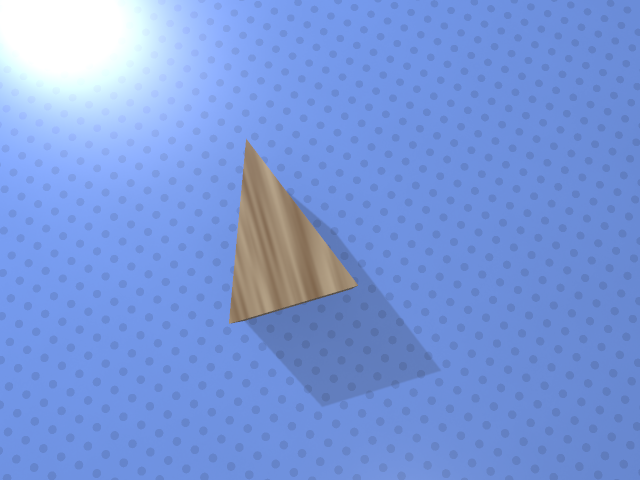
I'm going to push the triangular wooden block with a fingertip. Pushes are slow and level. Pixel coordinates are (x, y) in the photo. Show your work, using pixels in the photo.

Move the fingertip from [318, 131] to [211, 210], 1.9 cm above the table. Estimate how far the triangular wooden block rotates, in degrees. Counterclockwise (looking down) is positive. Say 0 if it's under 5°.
Center of mass: [281, 253]
Looking along the push, its line passes 3.4 cm right of the center of mass.
Pushing on the right turns it counterclockwise.
Answer: 51
